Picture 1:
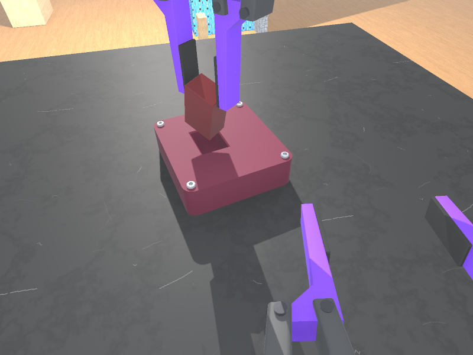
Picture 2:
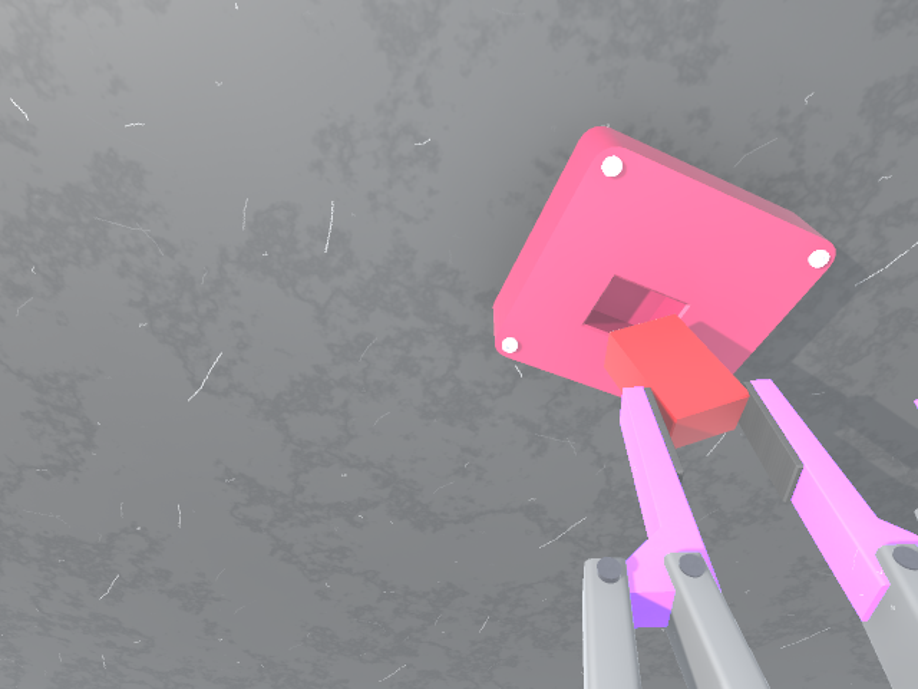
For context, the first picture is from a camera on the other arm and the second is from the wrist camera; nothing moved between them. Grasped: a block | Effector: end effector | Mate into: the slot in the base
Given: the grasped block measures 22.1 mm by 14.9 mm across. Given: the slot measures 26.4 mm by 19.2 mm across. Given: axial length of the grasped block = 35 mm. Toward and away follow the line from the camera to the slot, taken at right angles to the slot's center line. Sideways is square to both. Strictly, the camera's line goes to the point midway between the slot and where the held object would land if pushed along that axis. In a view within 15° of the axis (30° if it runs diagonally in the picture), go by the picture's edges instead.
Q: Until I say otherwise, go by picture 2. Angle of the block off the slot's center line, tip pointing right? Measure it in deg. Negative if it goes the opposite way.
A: -13
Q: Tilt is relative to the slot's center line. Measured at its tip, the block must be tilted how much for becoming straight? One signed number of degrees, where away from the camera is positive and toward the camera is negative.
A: +16°
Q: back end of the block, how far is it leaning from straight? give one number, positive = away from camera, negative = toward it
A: +16°
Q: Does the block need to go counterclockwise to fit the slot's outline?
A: No
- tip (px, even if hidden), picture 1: (204, 124)
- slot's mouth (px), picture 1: (208, 139)
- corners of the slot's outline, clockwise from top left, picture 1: (189, 132), (214, 126), (228, 146), (202, 153)
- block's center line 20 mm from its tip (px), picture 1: (205, 105)
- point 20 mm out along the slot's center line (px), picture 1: (206, 114)
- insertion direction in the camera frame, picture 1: [0.01, 0.72, 0.69]
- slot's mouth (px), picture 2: (635, 315)
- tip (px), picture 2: (638, 339)
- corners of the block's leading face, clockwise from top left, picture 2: (609, 332), (673, 314), (664, 347), (604, 364)
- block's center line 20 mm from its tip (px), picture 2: (675, 385)
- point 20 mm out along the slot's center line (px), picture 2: (651, 352)
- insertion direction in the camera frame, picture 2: [0.02, -0.58, 0.82]
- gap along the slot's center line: 12 mm
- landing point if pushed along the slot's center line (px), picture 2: (629, 319)
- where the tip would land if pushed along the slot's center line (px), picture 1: (205, 139)
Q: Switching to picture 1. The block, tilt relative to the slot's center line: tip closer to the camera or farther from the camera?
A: farther
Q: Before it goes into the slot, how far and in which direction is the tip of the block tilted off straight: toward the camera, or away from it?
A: 19° away from the camera
